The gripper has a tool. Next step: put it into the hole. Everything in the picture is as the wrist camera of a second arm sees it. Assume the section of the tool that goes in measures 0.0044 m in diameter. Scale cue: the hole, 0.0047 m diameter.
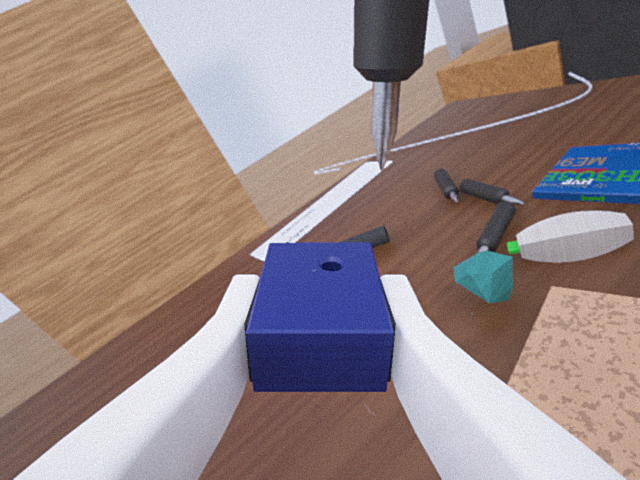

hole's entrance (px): (331, 263)
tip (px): (381, 169)
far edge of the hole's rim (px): (332, 258)
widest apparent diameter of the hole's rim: 20 px
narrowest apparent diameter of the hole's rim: 11 px
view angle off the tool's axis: 70 degrees
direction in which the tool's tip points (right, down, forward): [0.04, 0.85, 0.52]
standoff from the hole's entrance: 25.1 mm
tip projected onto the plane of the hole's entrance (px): (371, 284)

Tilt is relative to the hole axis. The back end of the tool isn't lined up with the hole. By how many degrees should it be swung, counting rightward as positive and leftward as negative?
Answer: +2°

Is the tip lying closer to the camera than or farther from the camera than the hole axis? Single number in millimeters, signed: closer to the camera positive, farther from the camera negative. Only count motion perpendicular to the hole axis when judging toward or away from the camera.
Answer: 7.4

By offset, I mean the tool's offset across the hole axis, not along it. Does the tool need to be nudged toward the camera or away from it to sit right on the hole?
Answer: Away from it

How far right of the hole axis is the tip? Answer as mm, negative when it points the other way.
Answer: 9.0

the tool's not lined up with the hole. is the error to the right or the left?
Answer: to the right
